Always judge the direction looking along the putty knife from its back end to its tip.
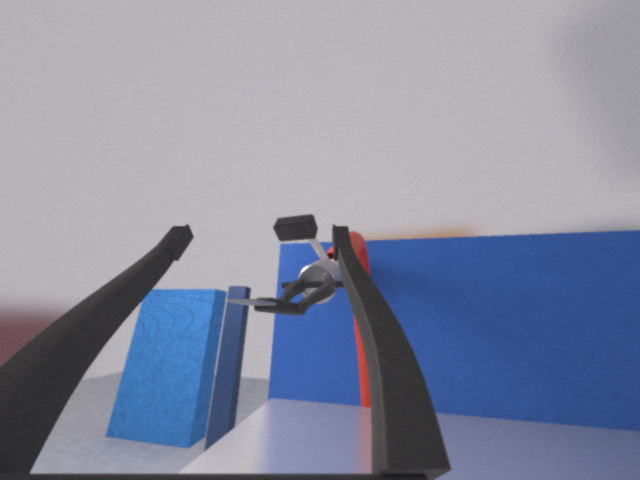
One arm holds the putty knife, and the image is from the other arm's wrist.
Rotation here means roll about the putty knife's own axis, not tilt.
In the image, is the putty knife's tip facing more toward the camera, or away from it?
Toward
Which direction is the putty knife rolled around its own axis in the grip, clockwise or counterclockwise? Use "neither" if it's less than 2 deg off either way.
neither
